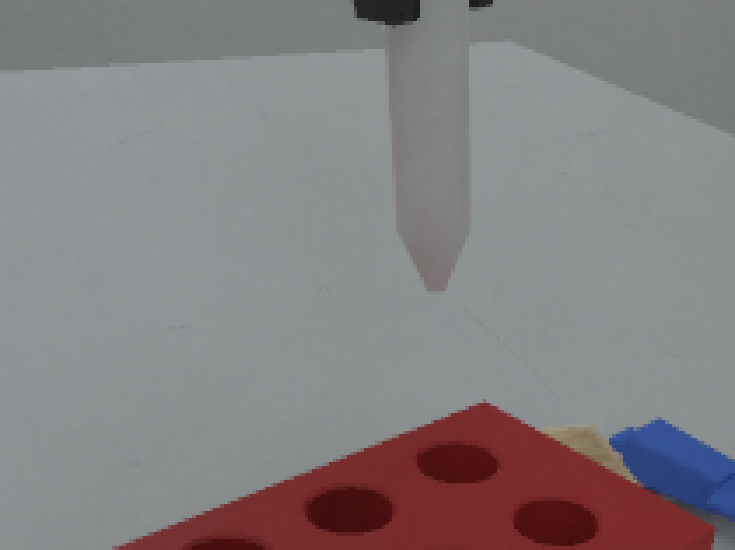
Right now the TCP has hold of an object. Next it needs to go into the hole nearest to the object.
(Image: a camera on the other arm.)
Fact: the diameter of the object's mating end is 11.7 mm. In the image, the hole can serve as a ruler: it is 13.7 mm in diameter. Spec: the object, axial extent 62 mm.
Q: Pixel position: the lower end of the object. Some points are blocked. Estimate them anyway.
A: (436, 289)
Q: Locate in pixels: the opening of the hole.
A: (458, 460)
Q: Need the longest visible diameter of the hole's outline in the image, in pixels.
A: 80
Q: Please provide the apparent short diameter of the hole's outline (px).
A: 41
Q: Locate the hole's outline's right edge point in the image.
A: (498, 462)
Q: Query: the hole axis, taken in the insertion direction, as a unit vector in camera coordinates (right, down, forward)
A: [-0.08, 0.83, 0.55]
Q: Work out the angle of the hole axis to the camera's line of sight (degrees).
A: 59.1
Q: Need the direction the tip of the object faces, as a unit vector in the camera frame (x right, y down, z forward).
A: [-0.02, 0.80, 0.60]
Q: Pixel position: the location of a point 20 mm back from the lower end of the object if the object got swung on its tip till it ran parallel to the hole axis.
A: (439, 162)
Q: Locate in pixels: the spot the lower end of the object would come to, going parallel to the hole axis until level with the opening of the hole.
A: (431, 451)
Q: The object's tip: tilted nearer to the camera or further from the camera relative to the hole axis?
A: Further
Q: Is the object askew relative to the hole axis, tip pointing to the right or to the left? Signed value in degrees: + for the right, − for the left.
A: 3.4
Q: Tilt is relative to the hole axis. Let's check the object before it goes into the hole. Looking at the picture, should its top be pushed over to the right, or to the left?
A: Right
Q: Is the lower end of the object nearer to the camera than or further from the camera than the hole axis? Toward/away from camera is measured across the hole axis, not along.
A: Further
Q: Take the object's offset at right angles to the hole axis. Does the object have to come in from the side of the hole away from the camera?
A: Yes
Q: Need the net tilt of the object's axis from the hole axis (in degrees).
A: 4.8
